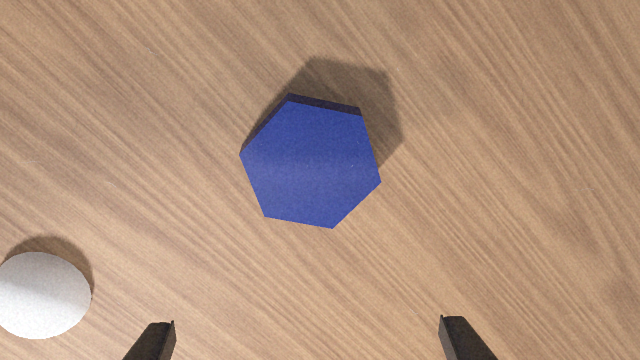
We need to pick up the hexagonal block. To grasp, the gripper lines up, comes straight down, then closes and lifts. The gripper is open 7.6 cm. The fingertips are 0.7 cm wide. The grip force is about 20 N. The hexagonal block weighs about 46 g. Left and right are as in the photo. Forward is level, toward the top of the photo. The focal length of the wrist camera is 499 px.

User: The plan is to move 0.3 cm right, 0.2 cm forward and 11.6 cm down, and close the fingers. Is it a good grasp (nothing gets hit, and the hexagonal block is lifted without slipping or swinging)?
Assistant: Yes.
